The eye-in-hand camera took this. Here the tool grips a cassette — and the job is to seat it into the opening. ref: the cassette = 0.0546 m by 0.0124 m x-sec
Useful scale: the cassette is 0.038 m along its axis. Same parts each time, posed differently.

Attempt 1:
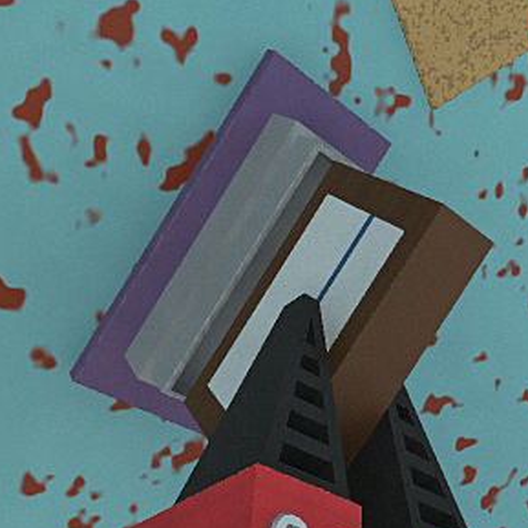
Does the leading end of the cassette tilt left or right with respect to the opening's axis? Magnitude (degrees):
0°

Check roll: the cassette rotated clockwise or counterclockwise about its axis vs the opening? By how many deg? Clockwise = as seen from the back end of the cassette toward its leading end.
0°

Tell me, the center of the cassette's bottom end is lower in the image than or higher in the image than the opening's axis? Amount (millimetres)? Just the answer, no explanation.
0.0 mm

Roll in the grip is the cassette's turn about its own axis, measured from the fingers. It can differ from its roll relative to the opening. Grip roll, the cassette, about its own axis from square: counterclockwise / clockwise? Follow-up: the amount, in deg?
0°

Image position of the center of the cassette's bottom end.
(282,296)

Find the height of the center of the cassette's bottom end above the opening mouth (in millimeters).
6.2 mm

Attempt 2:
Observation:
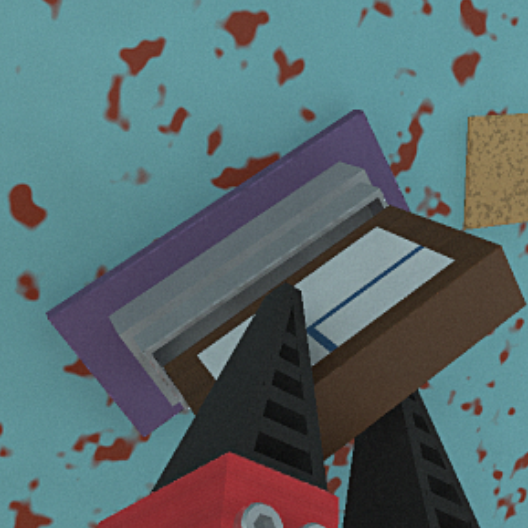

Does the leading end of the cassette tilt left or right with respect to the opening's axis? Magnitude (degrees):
0°

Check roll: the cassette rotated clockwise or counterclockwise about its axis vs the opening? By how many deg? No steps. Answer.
counterclockwise, 1°

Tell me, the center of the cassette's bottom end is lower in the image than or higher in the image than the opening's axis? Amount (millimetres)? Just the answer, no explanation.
0.0 mm

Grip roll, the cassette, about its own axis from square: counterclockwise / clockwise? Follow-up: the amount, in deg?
clockwise, 25°

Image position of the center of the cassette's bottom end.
(294,307)

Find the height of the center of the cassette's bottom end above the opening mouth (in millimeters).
5.8 mm

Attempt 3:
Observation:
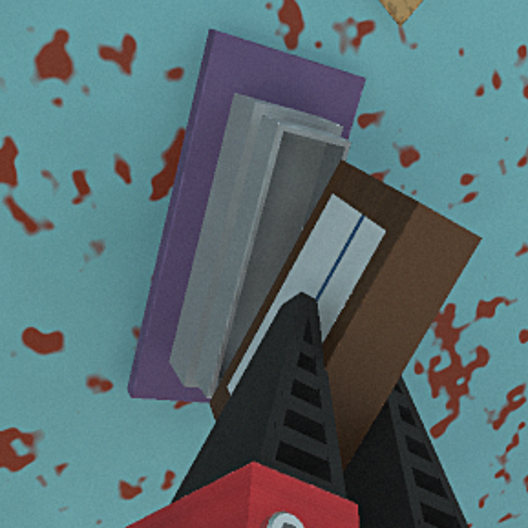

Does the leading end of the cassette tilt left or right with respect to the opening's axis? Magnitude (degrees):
right, 8°

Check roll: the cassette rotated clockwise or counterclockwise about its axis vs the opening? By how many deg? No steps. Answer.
clockwise, 14°

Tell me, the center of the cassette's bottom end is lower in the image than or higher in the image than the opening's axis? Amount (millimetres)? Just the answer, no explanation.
lower, 2.3 mm

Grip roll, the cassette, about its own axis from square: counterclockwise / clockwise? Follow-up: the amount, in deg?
counterclockwise, 6°

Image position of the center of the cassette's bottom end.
(299,297)

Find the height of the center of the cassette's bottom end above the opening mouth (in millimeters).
7.9 mm

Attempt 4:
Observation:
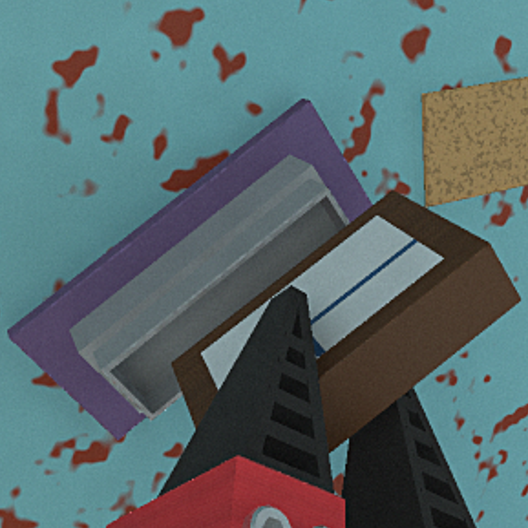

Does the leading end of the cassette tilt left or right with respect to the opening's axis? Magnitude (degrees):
right, 5°

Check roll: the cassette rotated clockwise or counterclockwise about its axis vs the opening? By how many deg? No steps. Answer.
counterclockwise, 1°

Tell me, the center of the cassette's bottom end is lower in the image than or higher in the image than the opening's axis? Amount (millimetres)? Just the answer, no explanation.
higher, 3.5 mm

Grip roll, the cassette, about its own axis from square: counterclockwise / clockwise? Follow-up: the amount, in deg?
clockwise, 20°

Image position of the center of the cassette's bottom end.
(299,298)

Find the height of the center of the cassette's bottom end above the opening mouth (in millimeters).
9.9 mm

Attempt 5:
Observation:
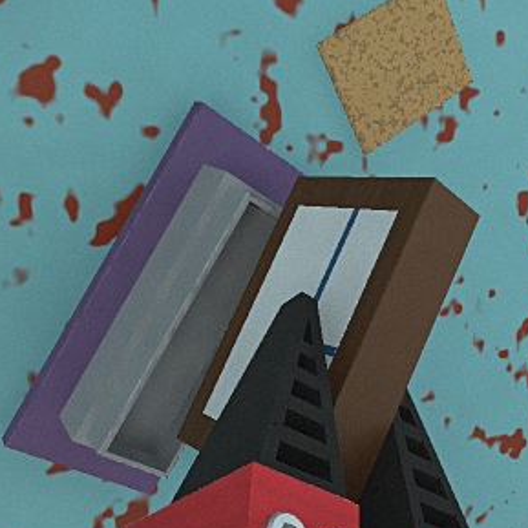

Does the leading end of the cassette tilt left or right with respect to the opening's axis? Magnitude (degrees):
left, 8°

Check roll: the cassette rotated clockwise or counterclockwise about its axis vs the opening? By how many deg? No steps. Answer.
0°

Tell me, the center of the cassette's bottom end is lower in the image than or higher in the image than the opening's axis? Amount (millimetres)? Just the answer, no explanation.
higher, 5.5 mm

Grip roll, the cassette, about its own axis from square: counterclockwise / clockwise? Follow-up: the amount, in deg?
counterclockwise, 1°

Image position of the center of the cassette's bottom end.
(262,317)

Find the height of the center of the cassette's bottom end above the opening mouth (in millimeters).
7.6 mm

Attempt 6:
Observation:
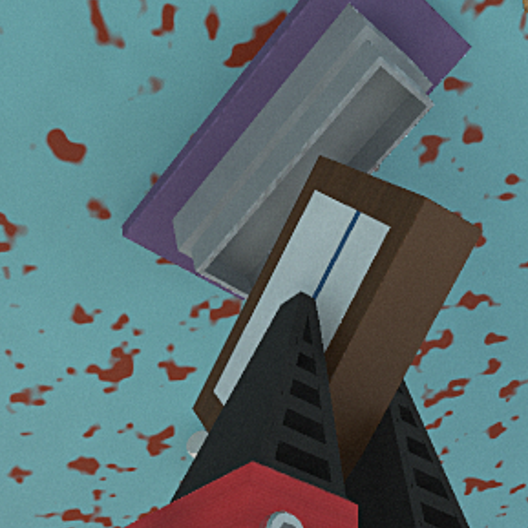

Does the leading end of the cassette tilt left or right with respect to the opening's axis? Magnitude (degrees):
left, 16°

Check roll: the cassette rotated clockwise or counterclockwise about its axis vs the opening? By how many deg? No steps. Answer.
counterclockwise, 6°

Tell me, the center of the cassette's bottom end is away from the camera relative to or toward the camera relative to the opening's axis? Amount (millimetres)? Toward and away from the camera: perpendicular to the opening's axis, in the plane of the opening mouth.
away, 7.7 mm

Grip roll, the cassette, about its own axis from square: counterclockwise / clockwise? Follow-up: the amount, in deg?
counterclockwise, 6°

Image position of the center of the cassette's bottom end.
(280,295)

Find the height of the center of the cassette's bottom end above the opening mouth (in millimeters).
18.7 mm

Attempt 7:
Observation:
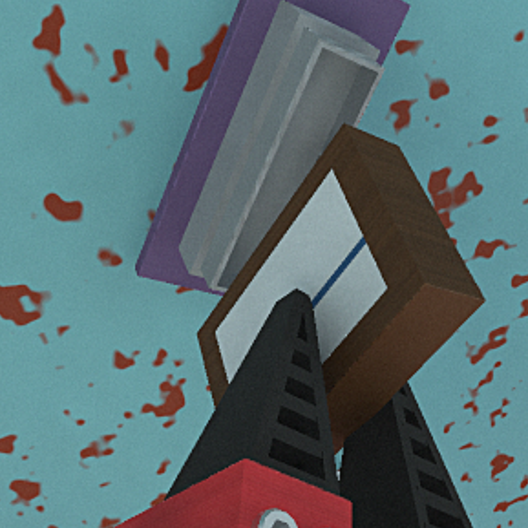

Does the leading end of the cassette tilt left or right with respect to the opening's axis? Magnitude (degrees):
right, 3°

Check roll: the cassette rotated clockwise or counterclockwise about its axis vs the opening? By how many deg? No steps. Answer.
clockwise, 2°

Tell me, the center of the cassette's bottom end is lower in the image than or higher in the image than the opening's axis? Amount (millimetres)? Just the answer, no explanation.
lower, 1.3 mm

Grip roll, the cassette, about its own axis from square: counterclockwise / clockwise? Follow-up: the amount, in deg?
counterclockwise, 10°

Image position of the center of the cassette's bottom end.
(290,246)

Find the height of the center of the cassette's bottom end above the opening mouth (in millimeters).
23.2 mm

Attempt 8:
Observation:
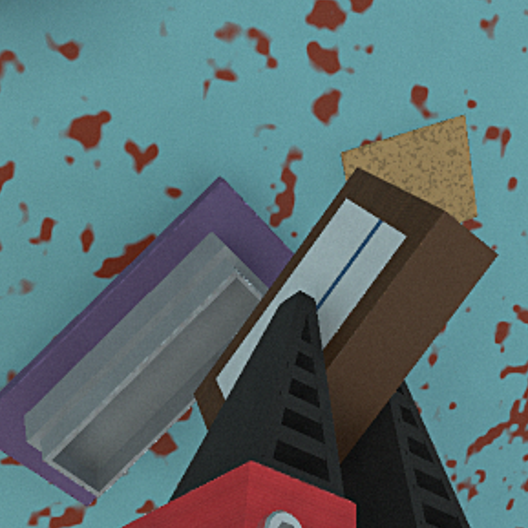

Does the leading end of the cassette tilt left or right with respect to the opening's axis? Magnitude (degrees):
right, 4°

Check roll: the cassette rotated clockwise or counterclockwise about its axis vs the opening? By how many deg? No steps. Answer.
counterclockwise, 11°

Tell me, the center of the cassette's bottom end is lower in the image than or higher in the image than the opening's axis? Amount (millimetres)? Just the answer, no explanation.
higher, 24.2 mm

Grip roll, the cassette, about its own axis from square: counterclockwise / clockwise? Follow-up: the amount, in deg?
clockwise, 2°

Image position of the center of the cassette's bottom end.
(298,298)

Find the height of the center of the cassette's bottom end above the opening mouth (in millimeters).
20.1 mm
